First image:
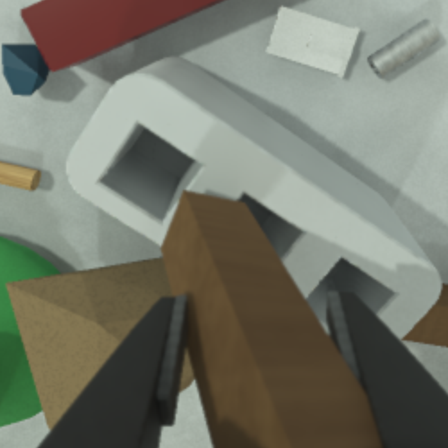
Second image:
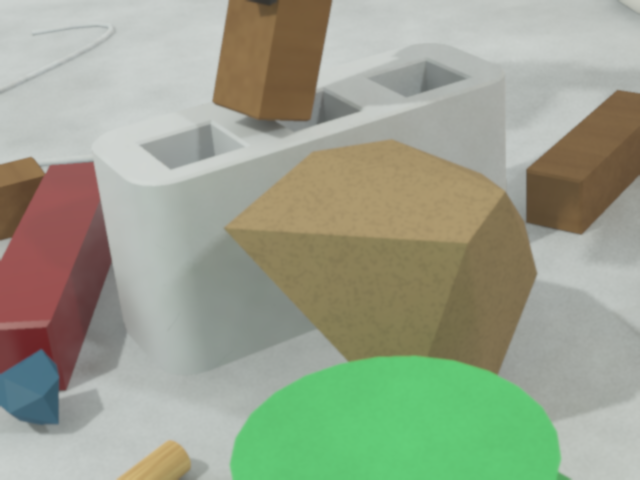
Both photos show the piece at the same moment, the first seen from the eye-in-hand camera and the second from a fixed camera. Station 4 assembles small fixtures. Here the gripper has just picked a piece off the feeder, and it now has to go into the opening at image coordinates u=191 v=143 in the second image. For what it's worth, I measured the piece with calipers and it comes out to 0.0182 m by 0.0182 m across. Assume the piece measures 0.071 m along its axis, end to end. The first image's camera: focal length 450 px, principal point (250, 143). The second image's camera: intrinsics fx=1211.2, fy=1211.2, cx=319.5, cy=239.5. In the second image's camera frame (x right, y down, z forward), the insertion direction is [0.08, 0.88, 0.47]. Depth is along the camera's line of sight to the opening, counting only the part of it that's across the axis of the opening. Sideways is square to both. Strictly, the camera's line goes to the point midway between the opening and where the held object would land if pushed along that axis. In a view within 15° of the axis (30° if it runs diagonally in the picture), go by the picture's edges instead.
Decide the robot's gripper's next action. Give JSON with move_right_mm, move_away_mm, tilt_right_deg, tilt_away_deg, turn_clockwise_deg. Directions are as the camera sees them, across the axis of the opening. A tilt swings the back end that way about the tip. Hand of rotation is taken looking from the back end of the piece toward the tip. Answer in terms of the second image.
{"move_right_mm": -18.3, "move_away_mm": -5.7, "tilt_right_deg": -17, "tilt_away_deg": -13, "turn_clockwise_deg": 13}

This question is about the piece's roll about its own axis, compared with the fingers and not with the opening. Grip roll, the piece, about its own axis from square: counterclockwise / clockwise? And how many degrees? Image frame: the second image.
25° clockwise
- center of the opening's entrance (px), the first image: (150, 174)
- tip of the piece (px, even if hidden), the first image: (202, 223)
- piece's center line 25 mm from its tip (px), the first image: (228, 283)
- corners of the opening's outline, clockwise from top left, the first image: (138, 123), (202, 166), (162, 222), (98, 183)
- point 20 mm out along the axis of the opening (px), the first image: (132, 203)
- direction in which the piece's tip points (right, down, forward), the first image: [-0.33, -0.38, 0.86]
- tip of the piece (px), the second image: (260, 113)
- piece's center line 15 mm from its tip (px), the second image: (271, 55)
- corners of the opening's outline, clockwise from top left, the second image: (138, 142), (210, 121), (246, 145), (171, 168)
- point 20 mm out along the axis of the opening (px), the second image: (181, 68)
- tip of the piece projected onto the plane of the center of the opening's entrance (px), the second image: (262, 126)
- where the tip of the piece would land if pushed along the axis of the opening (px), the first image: (203, 217)

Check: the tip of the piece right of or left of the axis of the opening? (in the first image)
right

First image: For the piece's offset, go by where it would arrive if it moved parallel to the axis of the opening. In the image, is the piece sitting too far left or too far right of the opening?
Right
